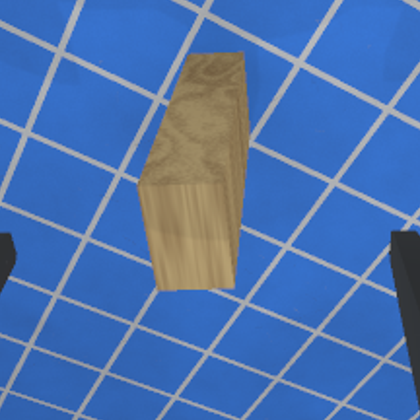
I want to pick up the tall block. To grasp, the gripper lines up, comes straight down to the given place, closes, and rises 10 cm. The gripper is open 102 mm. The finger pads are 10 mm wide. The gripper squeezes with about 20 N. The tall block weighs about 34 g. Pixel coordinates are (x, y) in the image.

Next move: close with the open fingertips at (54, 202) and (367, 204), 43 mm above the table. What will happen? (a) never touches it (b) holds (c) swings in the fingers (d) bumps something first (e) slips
b
